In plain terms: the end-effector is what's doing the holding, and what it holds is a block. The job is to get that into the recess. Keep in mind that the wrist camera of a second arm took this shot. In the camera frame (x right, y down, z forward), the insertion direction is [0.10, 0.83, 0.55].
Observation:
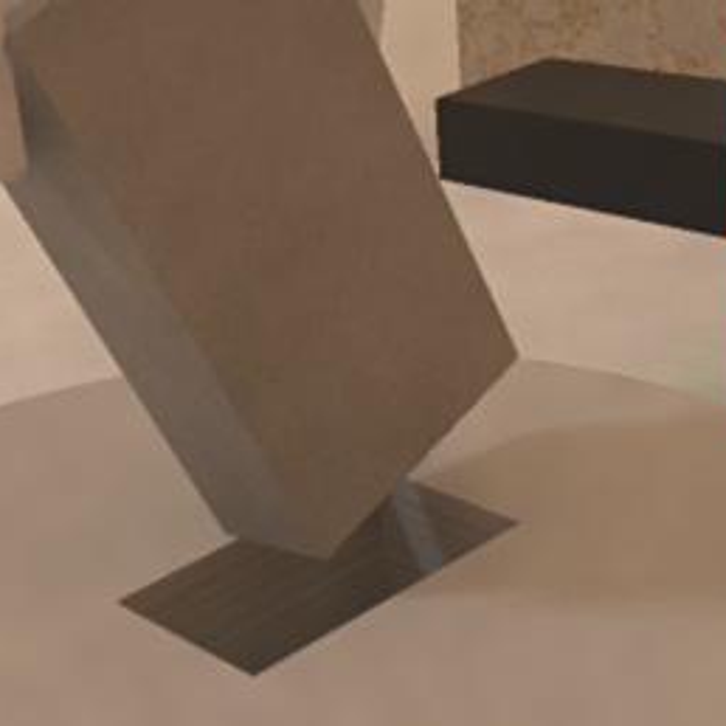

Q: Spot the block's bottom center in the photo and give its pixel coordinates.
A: [374, 450]

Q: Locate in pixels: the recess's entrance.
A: [321, 561]

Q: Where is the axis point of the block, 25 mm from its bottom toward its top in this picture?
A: [286, 289]

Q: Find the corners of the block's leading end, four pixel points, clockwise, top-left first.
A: [415, 354], [512, 365], [328, 559], [237, 535]

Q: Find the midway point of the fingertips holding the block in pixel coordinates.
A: [176, 115]

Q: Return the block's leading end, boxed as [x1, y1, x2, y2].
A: [237, 354, 512, 559]

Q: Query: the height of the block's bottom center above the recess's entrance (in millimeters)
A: 10

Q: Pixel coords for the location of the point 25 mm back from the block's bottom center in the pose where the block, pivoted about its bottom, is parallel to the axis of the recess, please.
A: [357, 260]

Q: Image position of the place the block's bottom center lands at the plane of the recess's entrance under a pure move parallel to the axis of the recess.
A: [380, 519]

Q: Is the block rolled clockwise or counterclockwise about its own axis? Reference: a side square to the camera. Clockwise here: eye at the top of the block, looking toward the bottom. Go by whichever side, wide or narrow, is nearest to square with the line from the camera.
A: counterclockwise

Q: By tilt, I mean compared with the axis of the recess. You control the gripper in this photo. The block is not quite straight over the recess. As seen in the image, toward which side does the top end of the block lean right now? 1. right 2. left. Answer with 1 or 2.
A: 2

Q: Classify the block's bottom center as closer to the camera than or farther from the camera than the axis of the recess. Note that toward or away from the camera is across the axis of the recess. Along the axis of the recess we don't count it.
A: farther

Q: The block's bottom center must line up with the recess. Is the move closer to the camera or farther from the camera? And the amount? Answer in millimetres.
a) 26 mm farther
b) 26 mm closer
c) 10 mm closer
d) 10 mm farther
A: c

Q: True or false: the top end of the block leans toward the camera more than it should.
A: True

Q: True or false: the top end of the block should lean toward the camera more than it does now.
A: False
